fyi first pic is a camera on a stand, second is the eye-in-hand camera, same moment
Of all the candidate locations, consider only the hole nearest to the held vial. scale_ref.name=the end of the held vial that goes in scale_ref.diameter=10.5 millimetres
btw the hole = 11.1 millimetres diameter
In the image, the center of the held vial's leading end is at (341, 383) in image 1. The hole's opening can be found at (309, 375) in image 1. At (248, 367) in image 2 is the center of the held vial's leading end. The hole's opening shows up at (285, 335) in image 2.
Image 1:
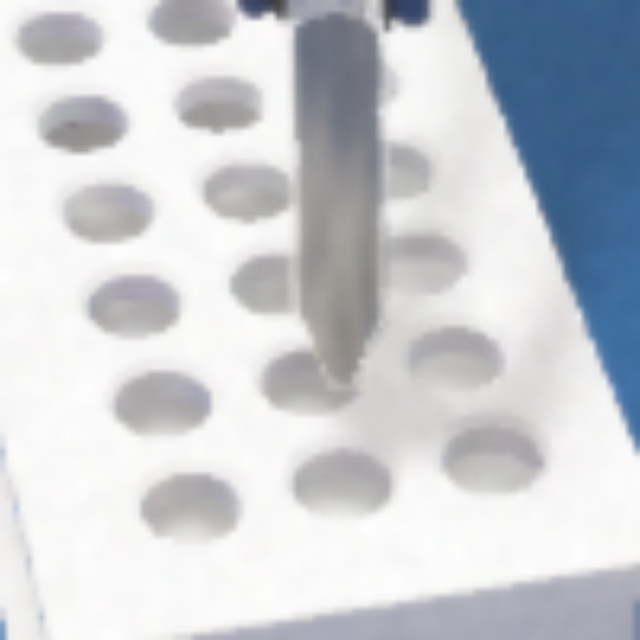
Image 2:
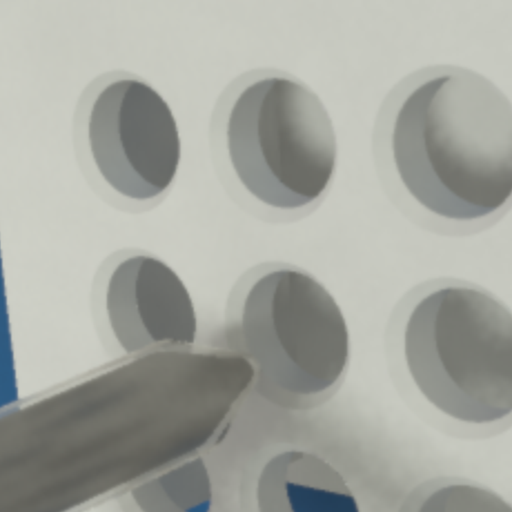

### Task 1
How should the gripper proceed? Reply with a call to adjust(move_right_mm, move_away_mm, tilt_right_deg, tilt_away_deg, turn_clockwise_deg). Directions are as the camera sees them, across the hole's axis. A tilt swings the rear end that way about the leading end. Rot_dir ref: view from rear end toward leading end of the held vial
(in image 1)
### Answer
adjust(-3.6, 2.6, 1, -3, 0)
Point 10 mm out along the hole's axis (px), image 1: (308, 307)
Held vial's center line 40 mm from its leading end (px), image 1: (336, 88)
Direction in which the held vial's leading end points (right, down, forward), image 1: [0.03, 0.85, 0.53]
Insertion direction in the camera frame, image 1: [0.02, 0.82, 0.58]
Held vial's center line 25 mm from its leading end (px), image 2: (55, 454)
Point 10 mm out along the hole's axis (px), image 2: (205, 367)
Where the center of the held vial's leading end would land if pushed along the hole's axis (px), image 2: (257, 363)
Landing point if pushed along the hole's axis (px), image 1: (342, 390)
